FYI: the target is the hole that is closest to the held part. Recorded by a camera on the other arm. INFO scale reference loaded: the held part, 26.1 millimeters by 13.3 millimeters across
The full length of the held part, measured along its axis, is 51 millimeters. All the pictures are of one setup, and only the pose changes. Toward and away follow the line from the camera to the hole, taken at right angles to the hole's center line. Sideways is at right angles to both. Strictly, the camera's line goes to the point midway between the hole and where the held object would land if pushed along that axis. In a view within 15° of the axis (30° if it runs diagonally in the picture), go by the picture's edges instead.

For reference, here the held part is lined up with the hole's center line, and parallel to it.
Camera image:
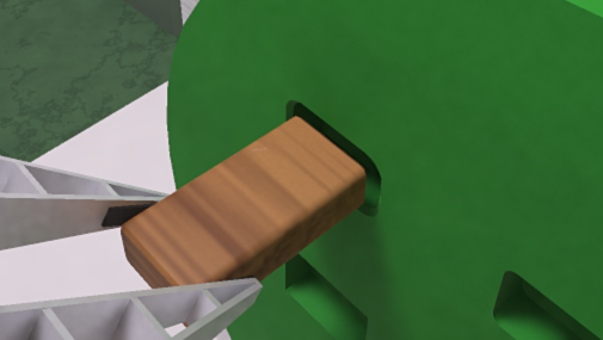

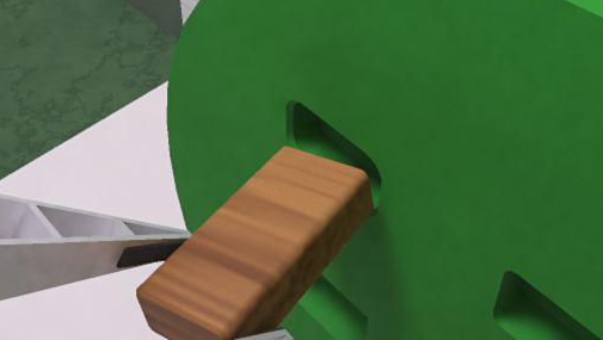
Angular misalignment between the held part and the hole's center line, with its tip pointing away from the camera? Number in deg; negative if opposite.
7
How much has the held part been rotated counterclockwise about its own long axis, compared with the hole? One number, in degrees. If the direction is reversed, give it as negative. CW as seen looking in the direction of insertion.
14
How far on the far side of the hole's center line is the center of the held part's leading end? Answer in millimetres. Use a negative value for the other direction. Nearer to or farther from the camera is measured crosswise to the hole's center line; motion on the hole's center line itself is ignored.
-1
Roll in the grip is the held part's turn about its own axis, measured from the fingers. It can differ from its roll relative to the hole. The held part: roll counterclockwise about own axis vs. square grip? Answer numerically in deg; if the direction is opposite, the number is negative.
15
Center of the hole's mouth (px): (331,157)

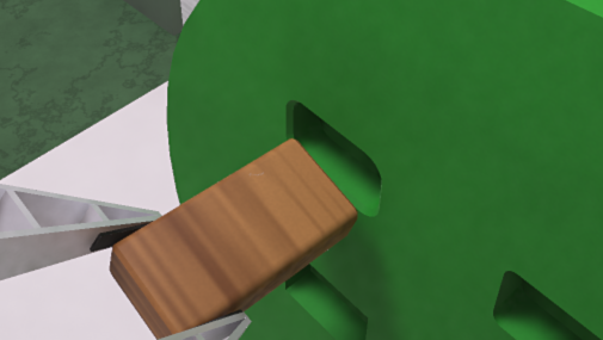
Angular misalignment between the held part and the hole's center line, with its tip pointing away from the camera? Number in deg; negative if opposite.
2
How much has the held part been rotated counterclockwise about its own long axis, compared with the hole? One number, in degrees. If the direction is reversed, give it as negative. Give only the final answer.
-16
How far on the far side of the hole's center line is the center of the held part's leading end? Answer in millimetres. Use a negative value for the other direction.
4
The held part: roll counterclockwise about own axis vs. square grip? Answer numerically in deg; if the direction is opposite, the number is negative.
-7
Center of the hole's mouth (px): (331,157)
